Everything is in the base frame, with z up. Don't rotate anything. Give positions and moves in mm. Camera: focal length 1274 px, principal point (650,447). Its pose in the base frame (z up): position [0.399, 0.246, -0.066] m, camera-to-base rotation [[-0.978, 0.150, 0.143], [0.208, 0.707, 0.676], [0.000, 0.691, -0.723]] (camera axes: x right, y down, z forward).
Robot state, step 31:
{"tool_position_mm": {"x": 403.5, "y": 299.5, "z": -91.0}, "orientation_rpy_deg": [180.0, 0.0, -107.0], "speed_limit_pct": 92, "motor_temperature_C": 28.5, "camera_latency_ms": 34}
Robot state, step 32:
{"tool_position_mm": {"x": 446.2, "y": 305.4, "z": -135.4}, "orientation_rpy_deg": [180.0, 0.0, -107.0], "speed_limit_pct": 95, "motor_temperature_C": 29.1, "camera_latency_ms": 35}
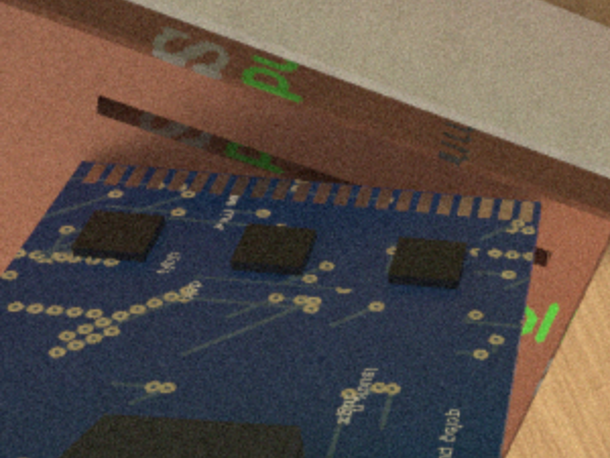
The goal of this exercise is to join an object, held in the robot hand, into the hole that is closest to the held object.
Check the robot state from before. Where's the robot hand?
{"x": 446.2, "y": 305.4, "z": -135.4}

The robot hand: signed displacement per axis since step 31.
{"x": 42.7, "y": 5.9, "z": -44.4}

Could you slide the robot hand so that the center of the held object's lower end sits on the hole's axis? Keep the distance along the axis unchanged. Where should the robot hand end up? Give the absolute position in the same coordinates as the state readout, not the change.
{"x": 444.5, "y": 306.0, "z": -135.4}

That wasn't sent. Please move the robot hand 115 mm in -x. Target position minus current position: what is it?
{"x": -115.0, "y": 0.0, "z": 0.0}
